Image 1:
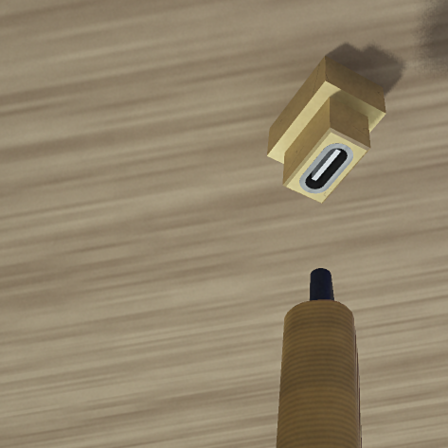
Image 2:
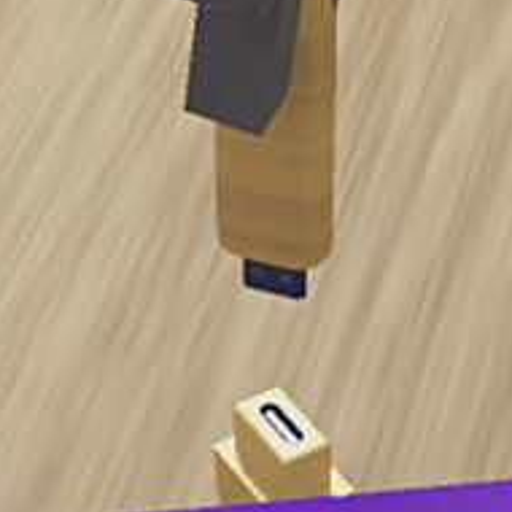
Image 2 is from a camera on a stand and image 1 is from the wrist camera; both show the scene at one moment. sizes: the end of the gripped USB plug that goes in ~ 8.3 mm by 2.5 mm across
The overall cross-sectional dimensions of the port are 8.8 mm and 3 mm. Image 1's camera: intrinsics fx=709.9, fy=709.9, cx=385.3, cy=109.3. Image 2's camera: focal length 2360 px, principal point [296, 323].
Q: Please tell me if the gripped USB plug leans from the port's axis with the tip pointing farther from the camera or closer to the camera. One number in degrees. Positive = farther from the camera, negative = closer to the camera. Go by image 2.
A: 0
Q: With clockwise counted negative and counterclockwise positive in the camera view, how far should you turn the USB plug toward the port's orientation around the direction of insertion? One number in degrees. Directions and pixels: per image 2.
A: -38°
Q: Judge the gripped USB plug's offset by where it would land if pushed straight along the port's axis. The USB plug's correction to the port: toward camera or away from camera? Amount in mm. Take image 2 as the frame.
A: Toward camera, 0.8 mm.
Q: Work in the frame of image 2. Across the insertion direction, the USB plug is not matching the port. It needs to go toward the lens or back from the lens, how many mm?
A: Toward the lens, 0.8 mm.
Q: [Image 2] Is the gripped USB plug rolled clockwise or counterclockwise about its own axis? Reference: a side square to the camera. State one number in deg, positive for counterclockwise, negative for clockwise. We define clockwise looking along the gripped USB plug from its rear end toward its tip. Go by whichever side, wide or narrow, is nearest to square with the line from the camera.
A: -21
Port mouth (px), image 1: [326, 168]
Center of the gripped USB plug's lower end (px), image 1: [323, 290]
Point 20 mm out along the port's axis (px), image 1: [327, 275]
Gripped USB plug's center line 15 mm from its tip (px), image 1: [321, 402]
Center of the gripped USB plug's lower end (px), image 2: [275, 289]
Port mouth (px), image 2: [281, 423]
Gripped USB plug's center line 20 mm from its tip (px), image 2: [274, 158]
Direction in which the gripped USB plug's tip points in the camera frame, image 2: [0.00, 0.76, 0.65]
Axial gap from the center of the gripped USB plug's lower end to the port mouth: 21.7 mm
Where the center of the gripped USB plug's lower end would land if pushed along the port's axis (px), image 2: [278, 419]
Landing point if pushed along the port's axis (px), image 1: [322, 172]
